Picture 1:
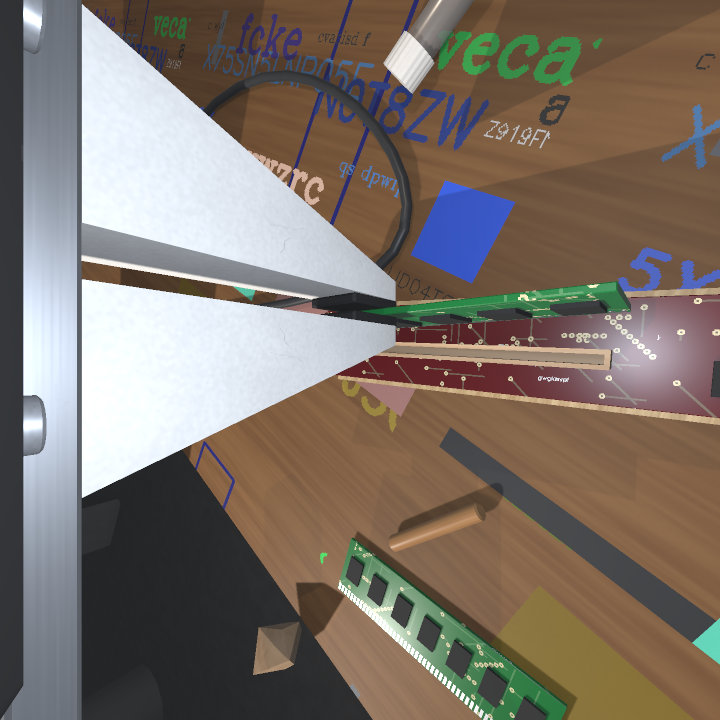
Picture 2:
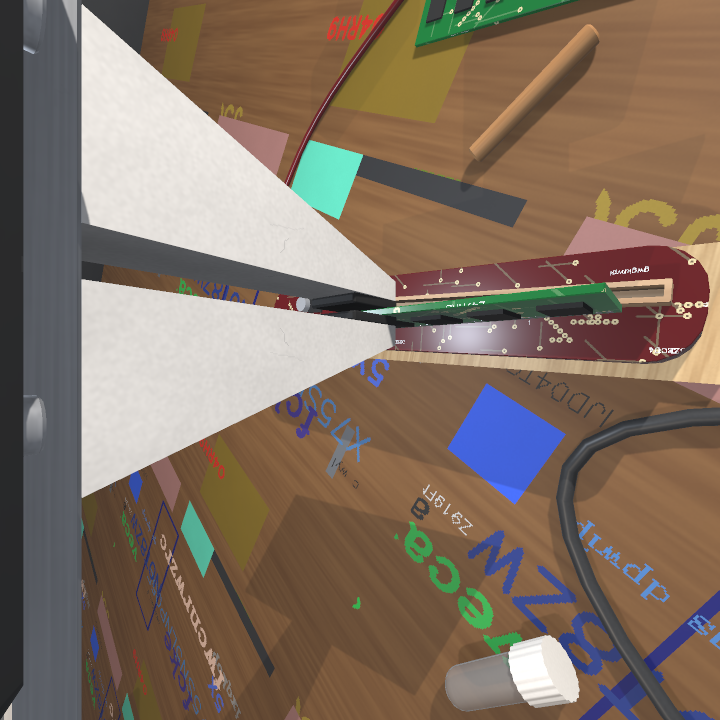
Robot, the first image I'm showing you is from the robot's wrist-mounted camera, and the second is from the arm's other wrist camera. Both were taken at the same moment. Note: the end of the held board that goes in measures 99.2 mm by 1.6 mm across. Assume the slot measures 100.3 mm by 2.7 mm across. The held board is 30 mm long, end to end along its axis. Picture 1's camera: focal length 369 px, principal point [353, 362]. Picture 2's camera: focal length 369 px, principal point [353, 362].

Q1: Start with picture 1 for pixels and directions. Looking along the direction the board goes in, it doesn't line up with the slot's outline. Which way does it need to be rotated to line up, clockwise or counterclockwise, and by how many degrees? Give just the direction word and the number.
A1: clockwise 3.7
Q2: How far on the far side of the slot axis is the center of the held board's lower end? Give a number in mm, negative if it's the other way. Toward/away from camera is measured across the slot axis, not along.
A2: -5.3
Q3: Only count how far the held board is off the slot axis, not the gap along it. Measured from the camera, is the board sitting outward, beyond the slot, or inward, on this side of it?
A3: Inward
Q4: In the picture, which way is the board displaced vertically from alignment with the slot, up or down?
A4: Up
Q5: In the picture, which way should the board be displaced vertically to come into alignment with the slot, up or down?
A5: Down
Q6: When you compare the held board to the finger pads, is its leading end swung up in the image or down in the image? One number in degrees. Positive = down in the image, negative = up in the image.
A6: 0.0
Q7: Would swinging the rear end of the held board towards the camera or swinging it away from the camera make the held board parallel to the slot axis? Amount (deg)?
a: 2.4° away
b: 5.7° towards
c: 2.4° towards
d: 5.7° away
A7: c
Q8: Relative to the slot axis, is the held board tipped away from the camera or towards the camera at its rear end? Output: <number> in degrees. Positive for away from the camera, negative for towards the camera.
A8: +2.4
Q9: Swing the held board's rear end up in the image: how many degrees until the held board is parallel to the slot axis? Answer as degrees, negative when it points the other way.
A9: -0.8
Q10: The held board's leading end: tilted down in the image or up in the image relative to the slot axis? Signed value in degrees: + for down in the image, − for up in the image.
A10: +0.8
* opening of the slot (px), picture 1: [425, 350]
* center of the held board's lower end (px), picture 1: [426, 323]
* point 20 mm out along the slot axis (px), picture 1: [394, 350]
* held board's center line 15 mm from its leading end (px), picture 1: [398, 319]
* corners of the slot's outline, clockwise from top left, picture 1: [320, 342], [597, 354], [596, 364], [320, 348]
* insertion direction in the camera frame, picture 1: [0.61, -0.02, 0.79]
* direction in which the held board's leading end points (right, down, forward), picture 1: [0.64, 0.00, 0.76]
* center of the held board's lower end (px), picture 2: [421, 324]
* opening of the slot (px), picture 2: [458, 300]
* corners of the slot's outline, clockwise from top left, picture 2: [347, 303], [655, 284], [654, 296], [347, 309]
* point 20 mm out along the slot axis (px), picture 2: [425, 290]
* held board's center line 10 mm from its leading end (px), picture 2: [403, 321]
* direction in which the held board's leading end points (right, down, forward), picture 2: [0.64, 0.00, 0.76]
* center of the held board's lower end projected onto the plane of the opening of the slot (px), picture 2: [440, 327]
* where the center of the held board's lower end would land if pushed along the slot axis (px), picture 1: [442, 325]
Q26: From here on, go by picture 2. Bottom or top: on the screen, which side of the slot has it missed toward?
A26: bottom
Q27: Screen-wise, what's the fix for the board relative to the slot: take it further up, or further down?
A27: Take it further up on the screen.
